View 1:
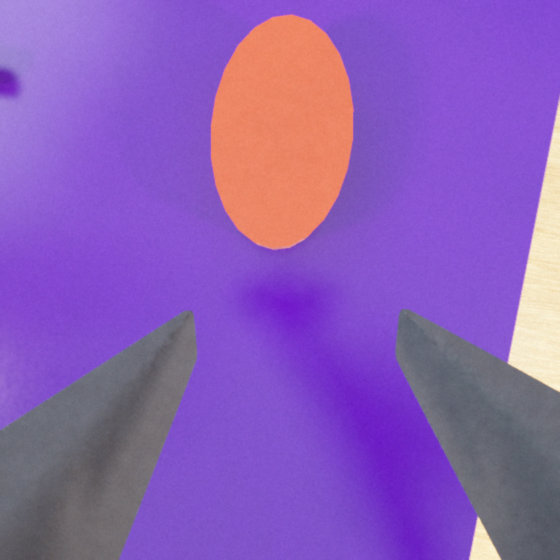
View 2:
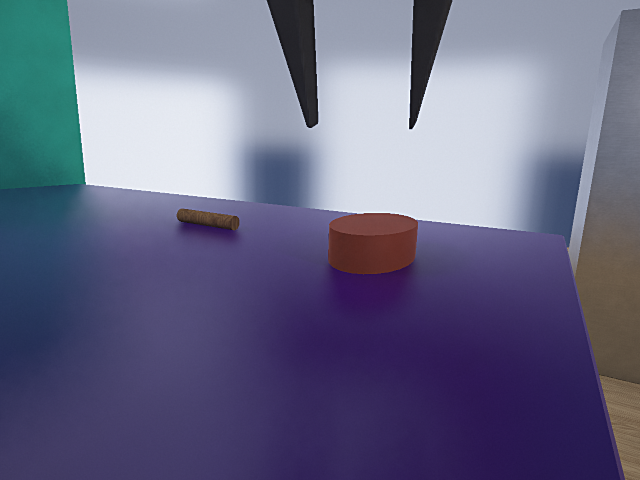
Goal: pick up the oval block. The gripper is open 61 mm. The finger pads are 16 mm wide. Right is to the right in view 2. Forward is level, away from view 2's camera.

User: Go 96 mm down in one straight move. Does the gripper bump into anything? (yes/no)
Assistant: no
